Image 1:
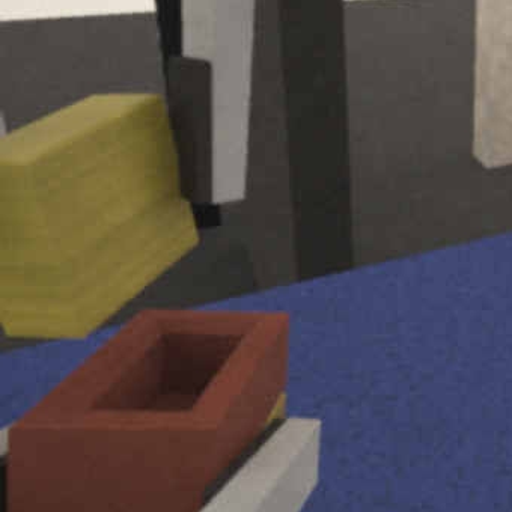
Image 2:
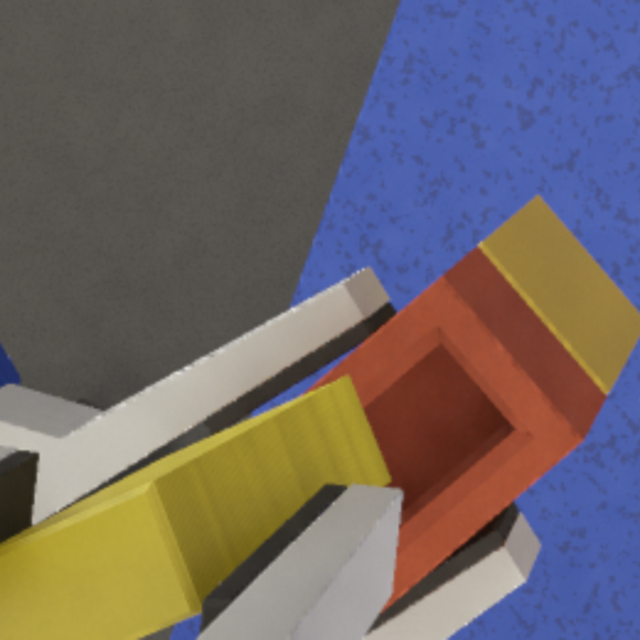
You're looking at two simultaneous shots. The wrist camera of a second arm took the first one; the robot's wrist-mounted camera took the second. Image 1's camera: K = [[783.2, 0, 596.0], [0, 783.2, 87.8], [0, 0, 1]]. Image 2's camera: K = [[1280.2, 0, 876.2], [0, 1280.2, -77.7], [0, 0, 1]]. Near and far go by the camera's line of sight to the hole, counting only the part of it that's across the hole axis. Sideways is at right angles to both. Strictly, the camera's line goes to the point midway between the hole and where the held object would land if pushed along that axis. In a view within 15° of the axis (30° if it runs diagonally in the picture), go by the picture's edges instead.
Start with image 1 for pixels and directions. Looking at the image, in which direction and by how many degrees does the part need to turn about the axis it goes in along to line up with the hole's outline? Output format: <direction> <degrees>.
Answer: counterclockwise 15
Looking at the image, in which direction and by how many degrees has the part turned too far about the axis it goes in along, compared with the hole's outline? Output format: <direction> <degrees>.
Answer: clockwise 15
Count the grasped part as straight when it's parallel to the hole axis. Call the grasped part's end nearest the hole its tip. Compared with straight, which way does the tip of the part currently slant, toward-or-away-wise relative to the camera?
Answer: Away from the camera
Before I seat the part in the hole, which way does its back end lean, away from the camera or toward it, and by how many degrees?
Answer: Toward the camera, by 7 degrees.
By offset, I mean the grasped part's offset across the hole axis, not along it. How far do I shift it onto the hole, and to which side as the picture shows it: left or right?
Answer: 8.4 mm to the right
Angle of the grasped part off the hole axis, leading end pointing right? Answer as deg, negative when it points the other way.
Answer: 13
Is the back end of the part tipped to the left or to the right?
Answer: left
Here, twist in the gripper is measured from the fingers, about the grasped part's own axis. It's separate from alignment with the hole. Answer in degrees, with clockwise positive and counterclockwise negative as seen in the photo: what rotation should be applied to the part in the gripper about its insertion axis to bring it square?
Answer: +32°
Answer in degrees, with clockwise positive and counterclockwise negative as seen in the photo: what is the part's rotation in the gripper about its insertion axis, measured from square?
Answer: -32°
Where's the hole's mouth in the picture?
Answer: (173, 359)
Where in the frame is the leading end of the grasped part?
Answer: (112, 287)
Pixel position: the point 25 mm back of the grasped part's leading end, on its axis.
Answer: (68, 135)
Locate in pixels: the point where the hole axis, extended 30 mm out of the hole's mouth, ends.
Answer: (178, 172)
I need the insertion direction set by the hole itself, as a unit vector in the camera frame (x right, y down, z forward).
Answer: [-0.08, 0.99, 0.10]
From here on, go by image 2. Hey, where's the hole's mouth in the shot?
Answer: (382, 469)
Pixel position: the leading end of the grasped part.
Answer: (279, 466)
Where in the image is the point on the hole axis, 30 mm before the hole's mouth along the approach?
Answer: (261, 608)
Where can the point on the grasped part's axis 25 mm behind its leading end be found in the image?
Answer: (80, 584)
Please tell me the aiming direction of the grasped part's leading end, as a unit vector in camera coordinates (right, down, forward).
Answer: [0.25, -0.01, 0.97]
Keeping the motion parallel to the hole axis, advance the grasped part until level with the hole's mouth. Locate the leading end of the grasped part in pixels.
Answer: (326, 422)
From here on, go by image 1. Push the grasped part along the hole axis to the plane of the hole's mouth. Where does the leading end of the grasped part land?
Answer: (111, 362)
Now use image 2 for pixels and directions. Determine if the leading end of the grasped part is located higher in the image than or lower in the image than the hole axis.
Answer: higher
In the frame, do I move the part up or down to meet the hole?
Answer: down
